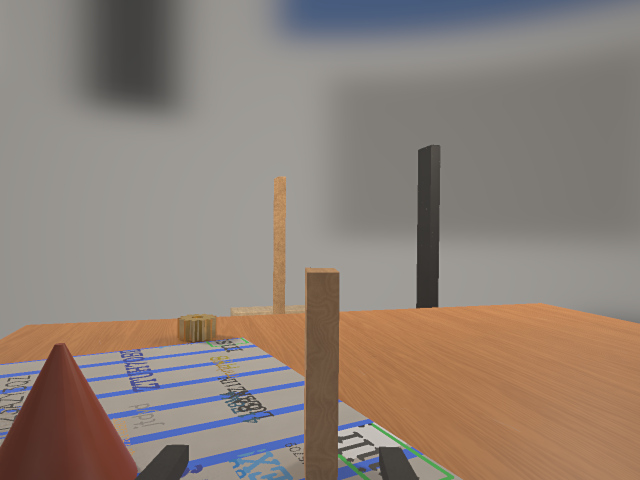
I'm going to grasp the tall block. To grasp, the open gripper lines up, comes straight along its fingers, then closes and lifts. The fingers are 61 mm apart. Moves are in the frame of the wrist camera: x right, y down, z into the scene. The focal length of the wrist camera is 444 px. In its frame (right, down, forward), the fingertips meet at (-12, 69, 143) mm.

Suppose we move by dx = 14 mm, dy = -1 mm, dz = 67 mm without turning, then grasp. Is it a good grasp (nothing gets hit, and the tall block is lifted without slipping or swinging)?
No

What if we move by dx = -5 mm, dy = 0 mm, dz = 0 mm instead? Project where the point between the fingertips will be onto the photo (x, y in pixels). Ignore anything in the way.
(268, 453)

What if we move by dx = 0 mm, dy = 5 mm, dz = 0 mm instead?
(283, 470)

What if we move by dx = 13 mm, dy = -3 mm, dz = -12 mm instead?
(323, 463)

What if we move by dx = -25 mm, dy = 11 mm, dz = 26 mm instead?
(223, 449)

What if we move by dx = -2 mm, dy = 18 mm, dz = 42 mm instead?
(286, 448)
